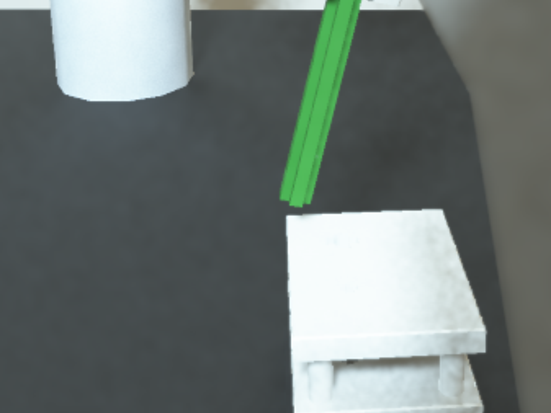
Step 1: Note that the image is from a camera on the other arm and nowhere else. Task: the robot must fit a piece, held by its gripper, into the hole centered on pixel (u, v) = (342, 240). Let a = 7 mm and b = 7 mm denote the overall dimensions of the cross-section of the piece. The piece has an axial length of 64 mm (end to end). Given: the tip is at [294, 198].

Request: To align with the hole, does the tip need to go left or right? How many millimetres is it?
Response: right, 10.7 mm
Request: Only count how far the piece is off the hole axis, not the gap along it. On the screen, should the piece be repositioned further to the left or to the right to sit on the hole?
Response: It should be repositioned further to the right.
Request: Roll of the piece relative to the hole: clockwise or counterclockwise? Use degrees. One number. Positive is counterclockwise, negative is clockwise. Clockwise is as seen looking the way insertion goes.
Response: 2.9
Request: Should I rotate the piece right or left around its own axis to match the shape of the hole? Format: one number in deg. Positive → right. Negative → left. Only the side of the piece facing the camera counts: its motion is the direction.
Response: -2.9
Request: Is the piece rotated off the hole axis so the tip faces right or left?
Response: left
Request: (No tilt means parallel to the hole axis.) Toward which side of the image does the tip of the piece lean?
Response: Left
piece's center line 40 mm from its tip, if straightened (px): [290, 32]
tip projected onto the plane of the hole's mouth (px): [295, 231]
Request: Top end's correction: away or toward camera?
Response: away
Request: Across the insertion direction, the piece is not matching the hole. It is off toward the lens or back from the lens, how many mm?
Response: Back from the lens, 5.2 mm.
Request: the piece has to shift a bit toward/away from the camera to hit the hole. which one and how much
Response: toward, 5.2 mm
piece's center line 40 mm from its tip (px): [334, 39]
